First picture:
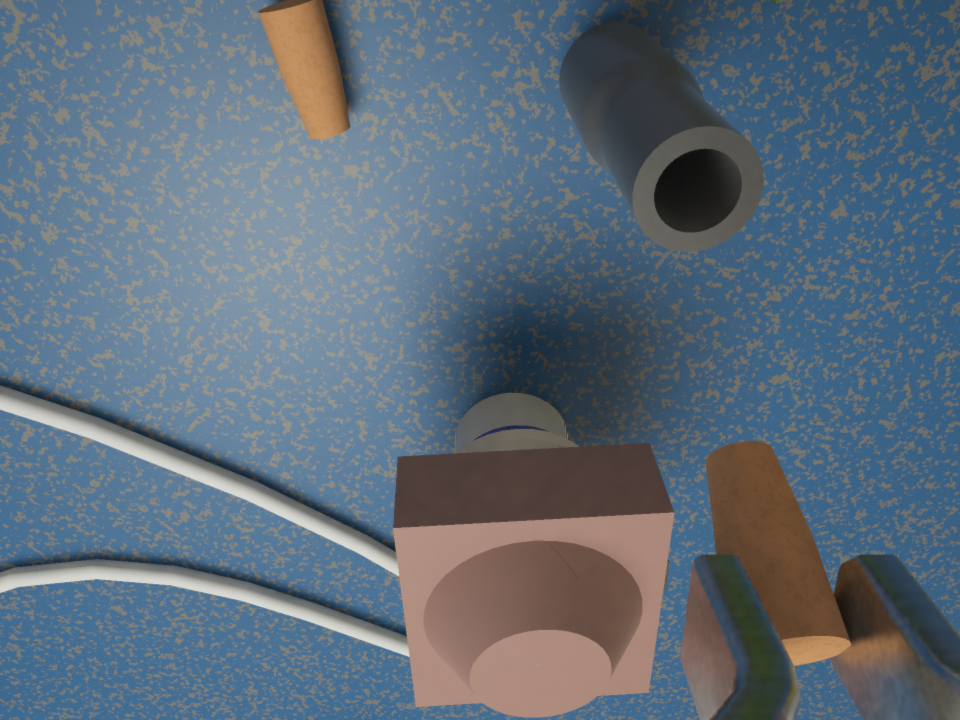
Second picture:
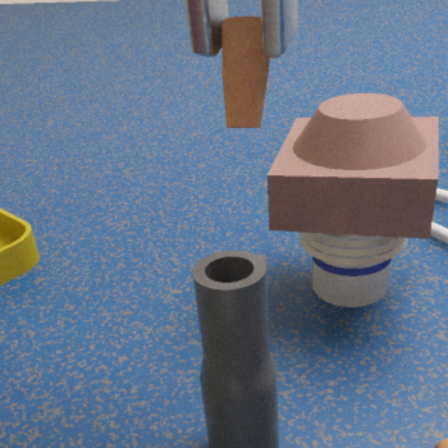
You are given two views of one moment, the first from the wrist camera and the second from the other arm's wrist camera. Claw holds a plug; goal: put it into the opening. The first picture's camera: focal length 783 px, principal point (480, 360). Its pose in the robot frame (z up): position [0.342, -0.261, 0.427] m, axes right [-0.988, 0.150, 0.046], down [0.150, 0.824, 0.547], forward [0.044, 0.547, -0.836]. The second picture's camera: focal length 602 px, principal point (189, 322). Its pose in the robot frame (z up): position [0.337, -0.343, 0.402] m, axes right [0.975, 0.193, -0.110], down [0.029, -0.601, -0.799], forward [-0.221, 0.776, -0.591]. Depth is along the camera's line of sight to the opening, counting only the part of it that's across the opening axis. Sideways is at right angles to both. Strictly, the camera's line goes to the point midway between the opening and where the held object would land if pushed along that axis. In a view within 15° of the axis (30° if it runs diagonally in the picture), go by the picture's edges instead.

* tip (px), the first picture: (739, 457)
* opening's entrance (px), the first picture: (697, 191)
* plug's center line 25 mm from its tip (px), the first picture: (792, 650)
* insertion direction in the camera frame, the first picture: [-0.05, -0.55, 0.84]
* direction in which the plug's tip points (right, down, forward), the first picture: [-0.05, -0.81, 0.59]
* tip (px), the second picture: (243, 127)
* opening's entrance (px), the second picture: (229, 269)
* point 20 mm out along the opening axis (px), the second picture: (223, 195)
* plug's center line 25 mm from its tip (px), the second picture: (247, 22)
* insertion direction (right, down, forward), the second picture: [0.11, 0.80, 0.59]
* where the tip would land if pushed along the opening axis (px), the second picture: (248, 219)
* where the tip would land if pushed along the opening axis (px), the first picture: (686, 350)
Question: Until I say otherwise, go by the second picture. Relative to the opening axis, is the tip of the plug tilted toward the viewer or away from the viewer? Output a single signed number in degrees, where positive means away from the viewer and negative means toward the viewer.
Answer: -20
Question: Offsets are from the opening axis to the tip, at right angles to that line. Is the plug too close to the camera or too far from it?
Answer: Too far
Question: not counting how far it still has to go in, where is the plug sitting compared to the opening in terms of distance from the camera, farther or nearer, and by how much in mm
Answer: farther, 26.3 mm
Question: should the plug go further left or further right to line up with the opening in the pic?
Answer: further left
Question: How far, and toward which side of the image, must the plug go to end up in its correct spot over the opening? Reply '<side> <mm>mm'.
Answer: left 6.1mm
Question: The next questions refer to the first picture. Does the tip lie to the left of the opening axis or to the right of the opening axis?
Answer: left
